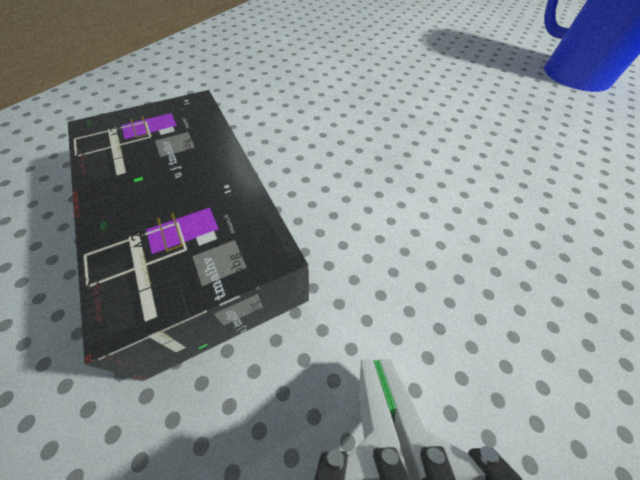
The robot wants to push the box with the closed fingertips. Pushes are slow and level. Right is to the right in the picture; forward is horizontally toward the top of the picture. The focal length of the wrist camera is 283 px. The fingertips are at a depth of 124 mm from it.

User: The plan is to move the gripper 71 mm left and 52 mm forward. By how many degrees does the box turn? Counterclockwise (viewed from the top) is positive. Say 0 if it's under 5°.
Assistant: 0
